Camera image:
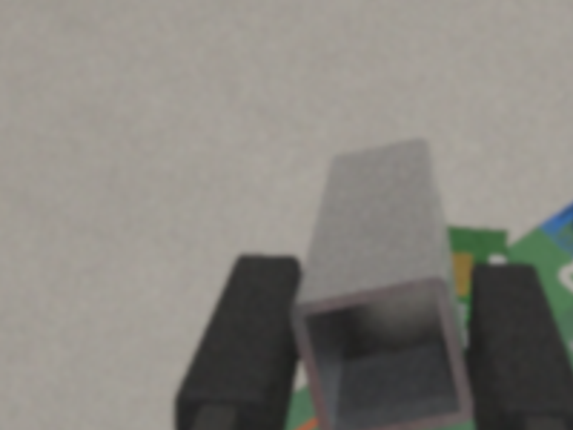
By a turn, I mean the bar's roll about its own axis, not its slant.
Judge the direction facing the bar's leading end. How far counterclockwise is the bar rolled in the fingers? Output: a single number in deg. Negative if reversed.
-14
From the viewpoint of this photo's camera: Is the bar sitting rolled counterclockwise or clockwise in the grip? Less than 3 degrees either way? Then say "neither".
Counterclockwise
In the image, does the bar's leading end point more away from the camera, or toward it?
Away
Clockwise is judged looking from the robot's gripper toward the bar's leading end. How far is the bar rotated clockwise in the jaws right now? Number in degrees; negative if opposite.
-14
